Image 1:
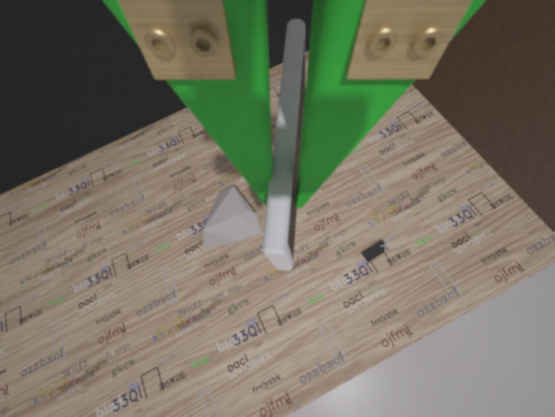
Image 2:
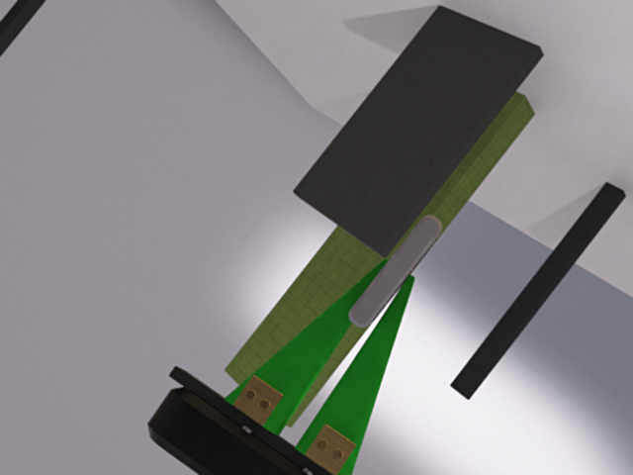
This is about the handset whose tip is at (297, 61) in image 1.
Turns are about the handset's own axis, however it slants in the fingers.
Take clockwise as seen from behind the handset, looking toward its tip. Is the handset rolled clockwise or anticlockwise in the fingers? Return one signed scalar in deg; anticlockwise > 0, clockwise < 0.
5
